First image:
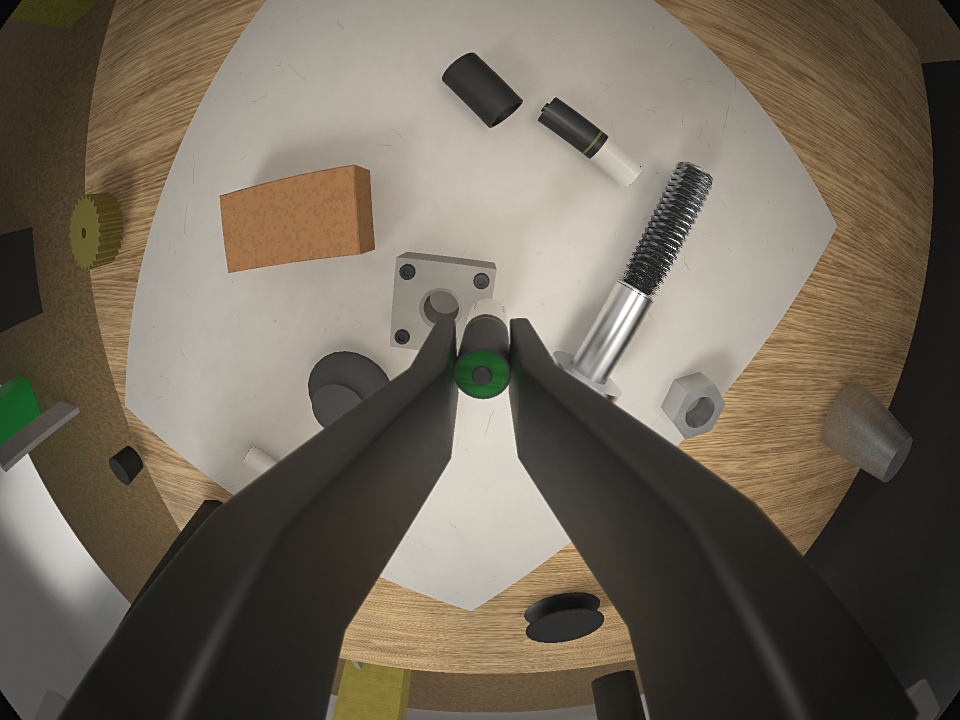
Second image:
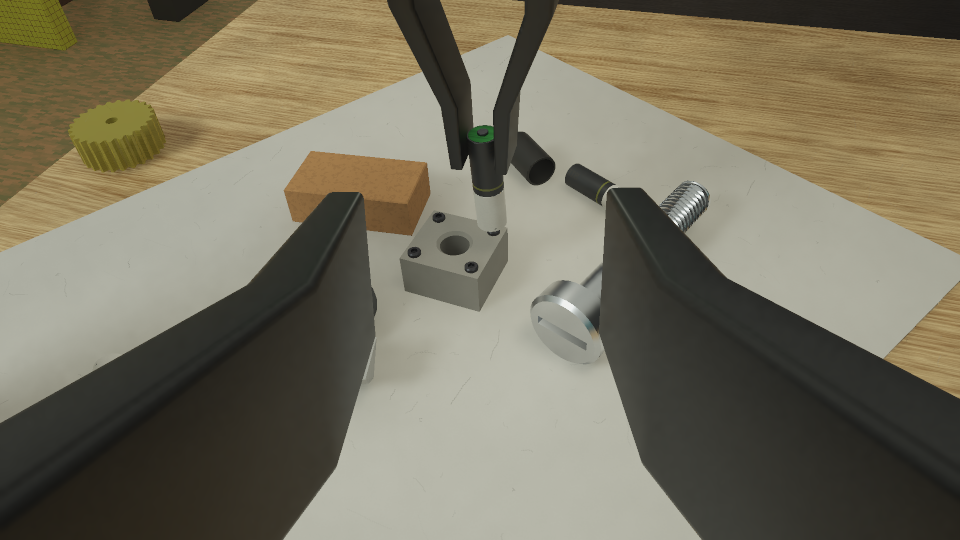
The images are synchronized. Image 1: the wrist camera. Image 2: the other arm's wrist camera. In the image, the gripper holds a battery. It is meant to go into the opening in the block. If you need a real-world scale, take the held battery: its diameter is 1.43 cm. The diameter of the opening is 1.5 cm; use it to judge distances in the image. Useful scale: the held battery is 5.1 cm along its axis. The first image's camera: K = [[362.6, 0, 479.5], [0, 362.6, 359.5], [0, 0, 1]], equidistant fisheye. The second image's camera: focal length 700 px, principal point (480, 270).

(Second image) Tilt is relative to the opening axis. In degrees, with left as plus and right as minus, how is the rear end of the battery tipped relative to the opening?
+3°
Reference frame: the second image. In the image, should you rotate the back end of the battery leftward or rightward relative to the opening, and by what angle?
Rightward, 3°
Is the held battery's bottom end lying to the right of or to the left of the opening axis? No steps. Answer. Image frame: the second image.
Right
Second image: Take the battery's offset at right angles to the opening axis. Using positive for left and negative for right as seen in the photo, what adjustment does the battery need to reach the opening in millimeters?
+18.9 mm
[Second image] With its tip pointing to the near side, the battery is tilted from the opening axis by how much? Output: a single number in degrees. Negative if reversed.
0
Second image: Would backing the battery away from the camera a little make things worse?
No
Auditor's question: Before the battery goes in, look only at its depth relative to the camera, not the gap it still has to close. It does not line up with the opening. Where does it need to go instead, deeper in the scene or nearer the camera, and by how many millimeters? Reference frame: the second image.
Deeper in the scene, 4.8 mm
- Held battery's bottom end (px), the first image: (488, 316)
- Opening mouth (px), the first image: (440, 309)
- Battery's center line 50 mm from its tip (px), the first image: (482, 374)
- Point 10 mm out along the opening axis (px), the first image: (438, 315)
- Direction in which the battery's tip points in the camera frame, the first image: [0.05, -0.40, 0.92]
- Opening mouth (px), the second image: (454, 242)
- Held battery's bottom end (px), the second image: (492, 222)
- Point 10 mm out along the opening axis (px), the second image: (453, 227)
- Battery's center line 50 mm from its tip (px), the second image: (482, 133)
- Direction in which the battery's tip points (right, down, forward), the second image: [0.09, 0.71, 0.70]
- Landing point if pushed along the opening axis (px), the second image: (493, 246)
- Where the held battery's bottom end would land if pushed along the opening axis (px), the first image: (487, 306)
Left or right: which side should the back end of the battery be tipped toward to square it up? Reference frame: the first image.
Right
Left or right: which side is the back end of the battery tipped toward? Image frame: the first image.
Left
